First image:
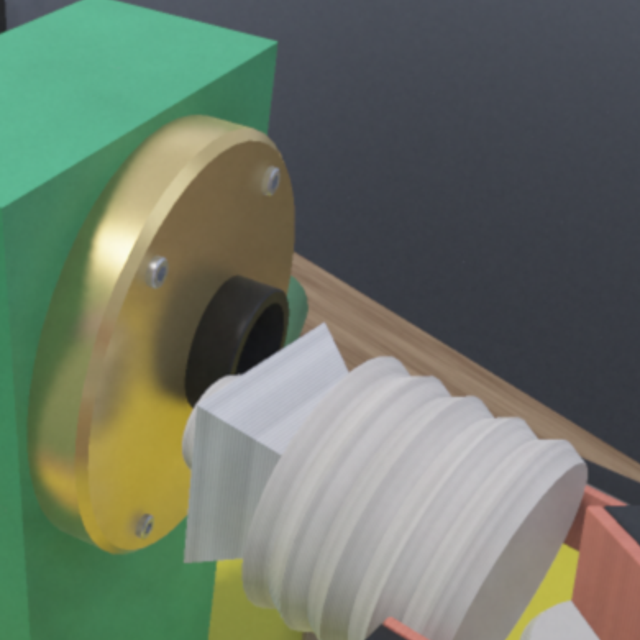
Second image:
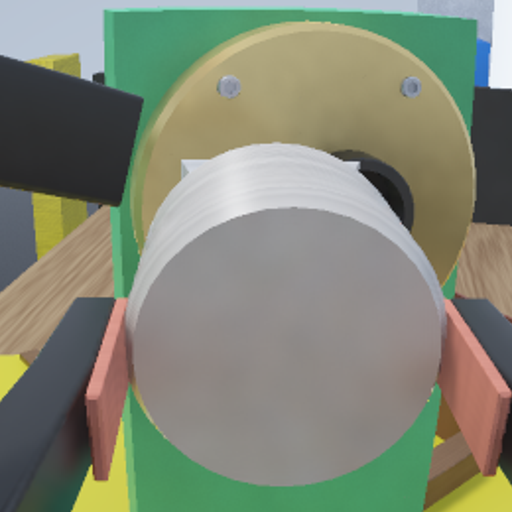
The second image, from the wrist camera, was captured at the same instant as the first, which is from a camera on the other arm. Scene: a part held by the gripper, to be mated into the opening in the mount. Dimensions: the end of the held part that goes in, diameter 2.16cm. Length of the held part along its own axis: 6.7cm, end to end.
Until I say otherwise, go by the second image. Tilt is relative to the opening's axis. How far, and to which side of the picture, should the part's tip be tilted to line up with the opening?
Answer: 11.4° to the left
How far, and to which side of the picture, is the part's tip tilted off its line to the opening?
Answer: 11.4° to the right
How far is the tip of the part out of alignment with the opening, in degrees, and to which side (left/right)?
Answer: 11.4 degrees, right
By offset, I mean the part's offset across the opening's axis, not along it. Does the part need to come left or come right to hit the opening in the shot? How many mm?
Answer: Right, 24 mm
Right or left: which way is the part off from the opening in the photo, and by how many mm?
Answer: Left, 24 mm
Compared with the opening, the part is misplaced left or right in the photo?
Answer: Left
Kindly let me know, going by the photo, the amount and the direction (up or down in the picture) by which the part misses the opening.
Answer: Down, 1 mm
